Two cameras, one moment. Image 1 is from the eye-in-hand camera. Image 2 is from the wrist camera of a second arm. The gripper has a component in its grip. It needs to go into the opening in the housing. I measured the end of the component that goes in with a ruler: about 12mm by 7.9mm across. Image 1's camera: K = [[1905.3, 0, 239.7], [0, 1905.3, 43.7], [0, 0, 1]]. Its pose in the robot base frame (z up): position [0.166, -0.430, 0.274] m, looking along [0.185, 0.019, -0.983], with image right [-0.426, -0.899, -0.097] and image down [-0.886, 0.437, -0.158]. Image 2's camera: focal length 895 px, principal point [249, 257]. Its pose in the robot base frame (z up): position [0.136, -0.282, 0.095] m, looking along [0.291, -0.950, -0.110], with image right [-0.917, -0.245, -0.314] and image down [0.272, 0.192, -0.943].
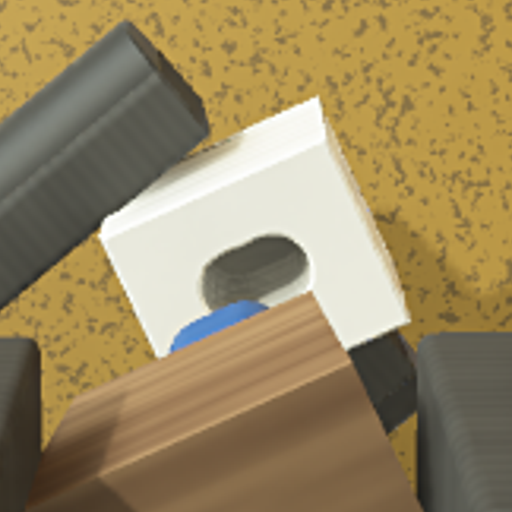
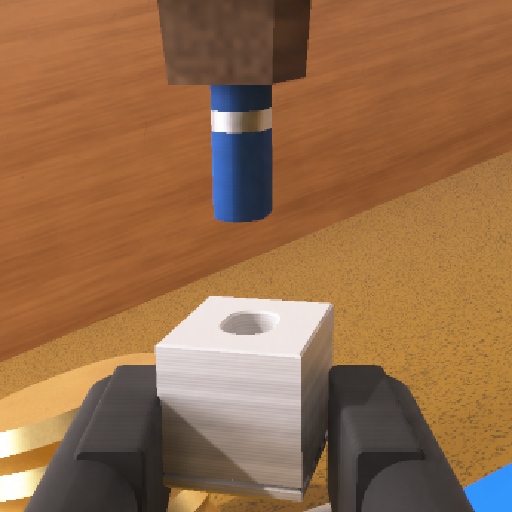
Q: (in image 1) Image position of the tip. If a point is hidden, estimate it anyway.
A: [228, 346]
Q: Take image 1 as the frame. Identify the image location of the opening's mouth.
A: [256, 280]
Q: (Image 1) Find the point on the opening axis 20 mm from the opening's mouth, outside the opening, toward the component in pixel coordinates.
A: [258, 337]
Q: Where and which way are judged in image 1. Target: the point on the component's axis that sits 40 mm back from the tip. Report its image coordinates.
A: [229, 505]
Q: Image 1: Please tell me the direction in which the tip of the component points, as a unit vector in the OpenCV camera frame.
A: [-0.01, -0.15, 0.99]
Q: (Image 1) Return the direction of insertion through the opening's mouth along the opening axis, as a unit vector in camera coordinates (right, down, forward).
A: [0.00, -0.15, 0.99]
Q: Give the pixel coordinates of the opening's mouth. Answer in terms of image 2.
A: [250, 322]
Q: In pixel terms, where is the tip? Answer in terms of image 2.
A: [243, 214]
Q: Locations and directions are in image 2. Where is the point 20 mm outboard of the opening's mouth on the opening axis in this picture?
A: [247, 199]
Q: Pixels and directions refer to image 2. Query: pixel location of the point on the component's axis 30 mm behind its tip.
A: [239, 11]
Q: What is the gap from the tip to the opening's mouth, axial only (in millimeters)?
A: 18 mm
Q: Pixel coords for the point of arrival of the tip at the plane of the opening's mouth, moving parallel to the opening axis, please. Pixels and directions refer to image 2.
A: [245, 328]
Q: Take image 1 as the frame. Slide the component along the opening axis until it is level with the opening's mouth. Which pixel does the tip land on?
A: [229, 294]
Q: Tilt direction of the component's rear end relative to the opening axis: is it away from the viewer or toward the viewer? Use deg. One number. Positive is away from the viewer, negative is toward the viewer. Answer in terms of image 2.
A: 0
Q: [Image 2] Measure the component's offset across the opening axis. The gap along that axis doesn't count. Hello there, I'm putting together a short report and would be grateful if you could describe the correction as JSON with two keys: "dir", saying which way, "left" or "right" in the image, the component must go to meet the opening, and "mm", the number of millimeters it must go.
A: {"dir": "right", "mm": 1}
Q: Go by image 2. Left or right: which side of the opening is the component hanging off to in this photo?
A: left
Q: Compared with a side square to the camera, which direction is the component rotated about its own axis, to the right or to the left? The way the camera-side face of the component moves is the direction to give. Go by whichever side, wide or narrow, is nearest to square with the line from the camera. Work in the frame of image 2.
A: left
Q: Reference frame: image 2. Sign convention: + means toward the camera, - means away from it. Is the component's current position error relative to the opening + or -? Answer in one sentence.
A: The error is +.
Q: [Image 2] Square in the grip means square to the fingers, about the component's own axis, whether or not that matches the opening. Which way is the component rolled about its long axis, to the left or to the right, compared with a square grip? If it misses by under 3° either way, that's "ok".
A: right
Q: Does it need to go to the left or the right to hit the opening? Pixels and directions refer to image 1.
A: right
